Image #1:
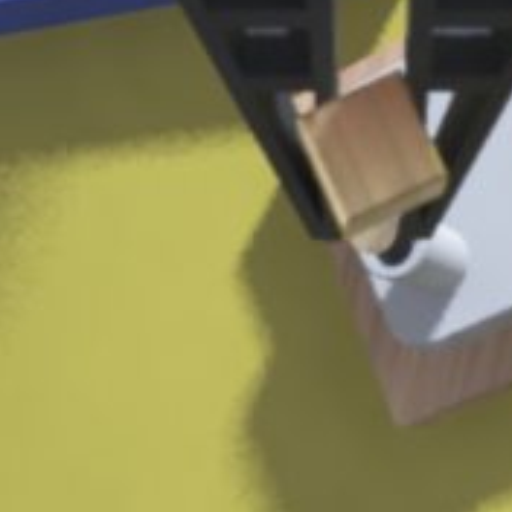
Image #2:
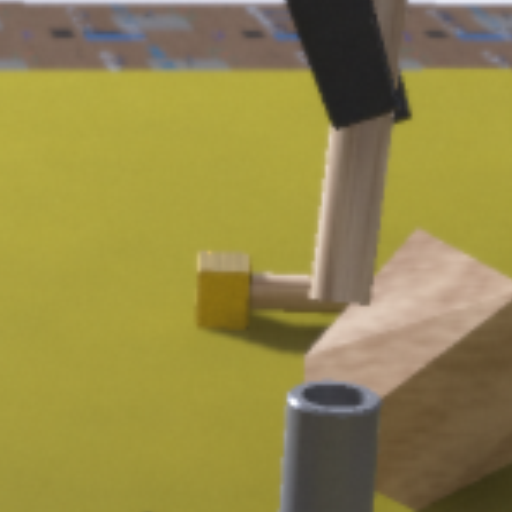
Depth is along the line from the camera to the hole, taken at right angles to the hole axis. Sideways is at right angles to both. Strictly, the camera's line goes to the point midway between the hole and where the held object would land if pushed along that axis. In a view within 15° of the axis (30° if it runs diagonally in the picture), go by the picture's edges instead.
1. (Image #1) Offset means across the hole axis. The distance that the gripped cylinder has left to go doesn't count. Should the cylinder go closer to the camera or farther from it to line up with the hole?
Farther
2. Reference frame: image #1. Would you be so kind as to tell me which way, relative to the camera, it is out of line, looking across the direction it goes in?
Toward the camera
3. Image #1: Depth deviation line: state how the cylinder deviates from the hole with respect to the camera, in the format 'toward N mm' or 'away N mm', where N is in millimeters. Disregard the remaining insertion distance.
toward 1 mm
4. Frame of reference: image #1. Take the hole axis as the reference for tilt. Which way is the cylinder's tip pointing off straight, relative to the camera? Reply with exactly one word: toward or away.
away
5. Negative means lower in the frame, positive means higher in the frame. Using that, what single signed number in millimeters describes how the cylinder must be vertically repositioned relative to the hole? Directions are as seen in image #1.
-1 mm
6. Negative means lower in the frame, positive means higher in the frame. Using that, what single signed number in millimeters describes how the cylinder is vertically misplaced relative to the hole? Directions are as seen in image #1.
+1 mm
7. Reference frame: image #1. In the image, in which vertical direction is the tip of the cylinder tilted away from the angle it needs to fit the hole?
Down
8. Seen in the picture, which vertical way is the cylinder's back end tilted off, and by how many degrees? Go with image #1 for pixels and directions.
Up, 8°
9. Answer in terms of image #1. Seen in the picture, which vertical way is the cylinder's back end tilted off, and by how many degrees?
Up, 8°
